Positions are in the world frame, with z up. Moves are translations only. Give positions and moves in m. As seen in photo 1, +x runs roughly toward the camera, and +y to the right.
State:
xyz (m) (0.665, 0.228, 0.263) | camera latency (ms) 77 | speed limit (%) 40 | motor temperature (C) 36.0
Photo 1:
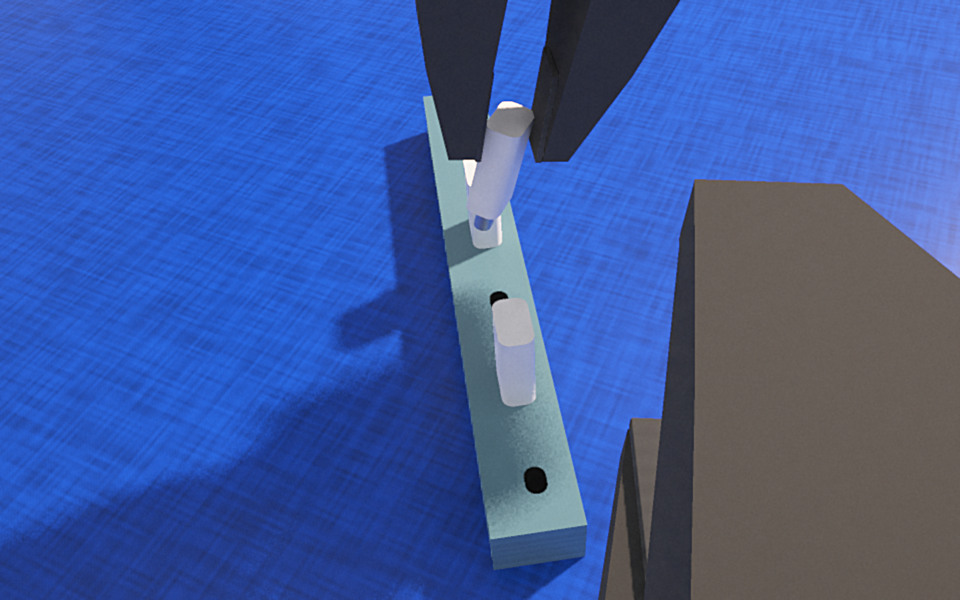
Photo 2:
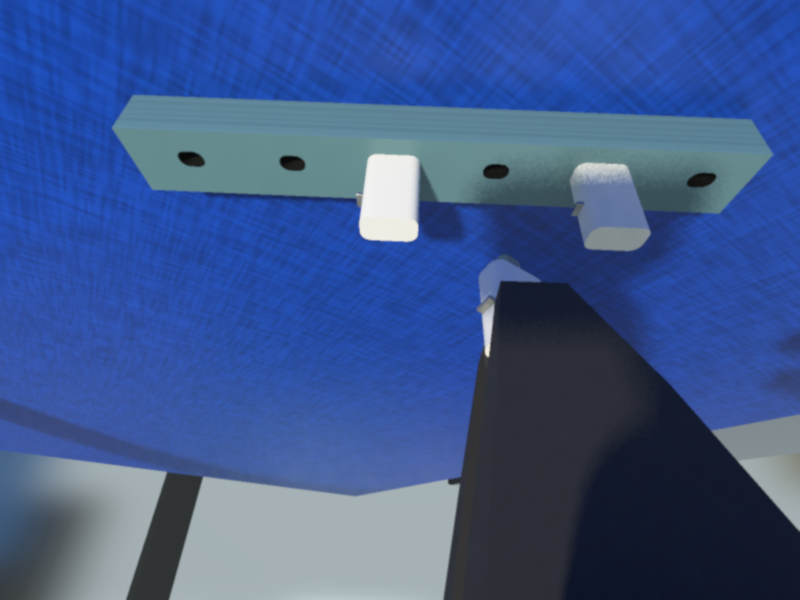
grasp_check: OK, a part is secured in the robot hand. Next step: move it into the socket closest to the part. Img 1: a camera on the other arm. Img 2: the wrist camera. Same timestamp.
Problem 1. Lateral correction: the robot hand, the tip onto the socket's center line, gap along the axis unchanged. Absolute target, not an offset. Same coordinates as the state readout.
(0.664, 0.231, 0.263)
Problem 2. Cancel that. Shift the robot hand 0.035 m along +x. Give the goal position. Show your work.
Now at (0.665, 0.228, 0.263)
Move by (0.035, 0.000, 0.000)
x: 0.665 + 0.035 = 0.700
y: 0.228 + 0.000 = 0.228
z: 0.263 + 0.000 = 0.263
=> (0.700, 0.228, 0.263)
